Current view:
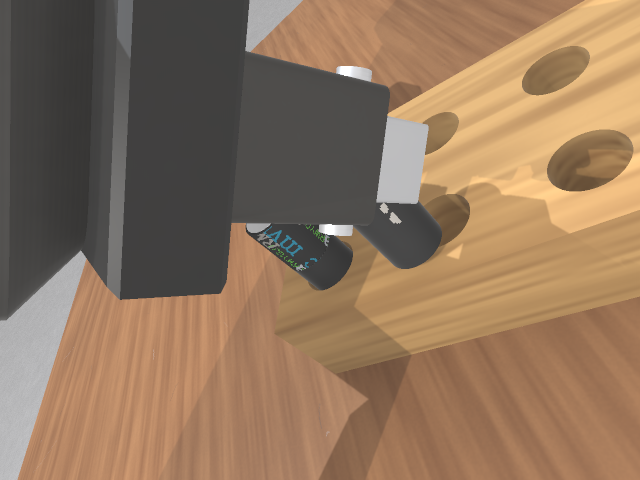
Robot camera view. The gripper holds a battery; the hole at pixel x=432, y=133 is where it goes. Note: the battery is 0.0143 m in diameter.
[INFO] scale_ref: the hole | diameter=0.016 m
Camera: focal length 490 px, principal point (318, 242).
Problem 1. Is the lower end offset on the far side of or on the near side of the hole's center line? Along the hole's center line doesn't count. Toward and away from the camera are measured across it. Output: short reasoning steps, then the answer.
Lower end at (415, 243), hole at (432, 133)
Gap along the axis ≈ 1.9 mm
Pushed straight in, it lands at (419, 248)
Its miss has a component of 80.0 px to the near side
Scale that way ≈ 2.35 px/mm
Offset = 80.0 / 2.35 = 34.0 mm
Answer: Near side

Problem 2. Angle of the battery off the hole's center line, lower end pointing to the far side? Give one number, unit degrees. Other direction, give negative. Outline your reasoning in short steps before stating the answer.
Lower end at (415, 243)
10 mm back along its center line: (392, 219)
If it were straight, that would be at (392, 219)
The difference has a component of 0.0 px to the near side
At about 2.78 px/mm, that's 0.0 / 2.78 = 0.0 mm
Its top leans asin(0.0 / 10) = 0° that way
Answer: 0
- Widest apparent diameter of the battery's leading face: 61 px
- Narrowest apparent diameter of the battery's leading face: 41 px
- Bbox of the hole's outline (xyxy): [408, 111, 458, 155]
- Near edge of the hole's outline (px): (444, 144)
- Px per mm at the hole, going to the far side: 2.0
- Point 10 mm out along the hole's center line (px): (414, 108)
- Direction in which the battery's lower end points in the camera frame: [0.63, 0.55, 0.55]
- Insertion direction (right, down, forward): [0.63, 0.55, 0.55]
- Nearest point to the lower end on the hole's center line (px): (429, 129)
